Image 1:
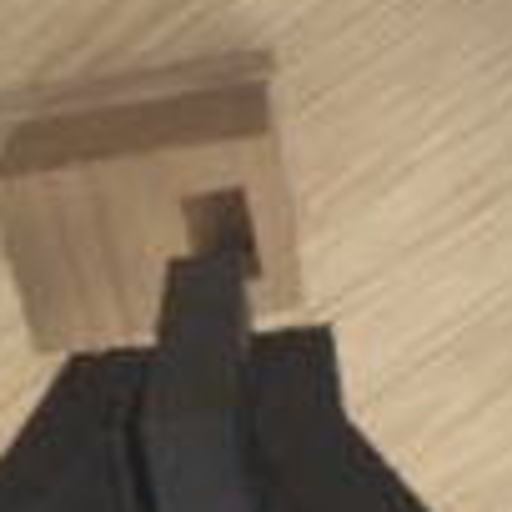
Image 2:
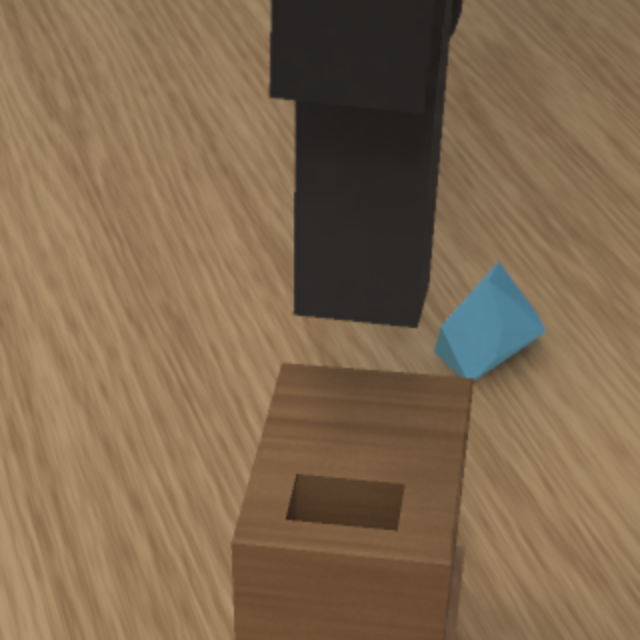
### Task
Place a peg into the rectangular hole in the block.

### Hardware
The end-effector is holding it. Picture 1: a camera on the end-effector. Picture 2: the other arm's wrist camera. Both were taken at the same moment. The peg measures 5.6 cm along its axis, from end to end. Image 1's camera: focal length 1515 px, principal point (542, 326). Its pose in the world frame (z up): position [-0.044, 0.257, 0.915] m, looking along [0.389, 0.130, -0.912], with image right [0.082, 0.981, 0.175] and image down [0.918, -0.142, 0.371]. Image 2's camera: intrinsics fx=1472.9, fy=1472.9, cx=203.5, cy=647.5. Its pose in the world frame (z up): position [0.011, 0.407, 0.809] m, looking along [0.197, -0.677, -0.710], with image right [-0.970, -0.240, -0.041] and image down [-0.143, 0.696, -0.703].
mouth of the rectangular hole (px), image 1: (221, 237)
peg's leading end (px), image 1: (213, 305)
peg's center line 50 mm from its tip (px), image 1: (203, 457)
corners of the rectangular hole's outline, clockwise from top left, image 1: (178, 197), (243, 185), (263, 277), (199, 288)
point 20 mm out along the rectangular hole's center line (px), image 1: (219, 278)
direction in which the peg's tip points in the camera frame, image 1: [-0.17, -0.37, 0.91]
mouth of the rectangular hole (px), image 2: (345, 501)
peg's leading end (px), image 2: (362, 299)
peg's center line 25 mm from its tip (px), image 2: (370, 118)
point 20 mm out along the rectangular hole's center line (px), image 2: (349, 390)
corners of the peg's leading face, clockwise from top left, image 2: (309, 272), (429, 284), (417, 328), (293, 315)
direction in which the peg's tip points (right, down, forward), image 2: [0.04, 0.70, 0.71]
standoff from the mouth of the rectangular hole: 34.3 mm
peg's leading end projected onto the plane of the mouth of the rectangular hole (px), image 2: (353, 501)
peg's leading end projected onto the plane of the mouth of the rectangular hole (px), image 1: (218, 231)
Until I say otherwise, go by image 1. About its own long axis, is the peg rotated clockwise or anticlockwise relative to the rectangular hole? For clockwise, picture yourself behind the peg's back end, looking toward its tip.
clockwise
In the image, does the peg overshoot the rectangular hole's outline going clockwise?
Yes.
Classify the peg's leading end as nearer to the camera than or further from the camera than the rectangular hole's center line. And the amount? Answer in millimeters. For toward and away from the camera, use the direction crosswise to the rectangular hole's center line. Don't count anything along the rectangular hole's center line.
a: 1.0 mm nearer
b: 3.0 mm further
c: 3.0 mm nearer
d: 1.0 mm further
a
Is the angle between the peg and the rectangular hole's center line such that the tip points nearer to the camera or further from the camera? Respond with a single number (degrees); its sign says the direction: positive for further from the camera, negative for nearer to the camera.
0
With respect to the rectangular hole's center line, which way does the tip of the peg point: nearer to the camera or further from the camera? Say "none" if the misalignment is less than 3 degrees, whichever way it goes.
none
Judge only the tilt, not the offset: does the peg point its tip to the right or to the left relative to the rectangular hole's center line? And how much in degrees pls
0 degrees
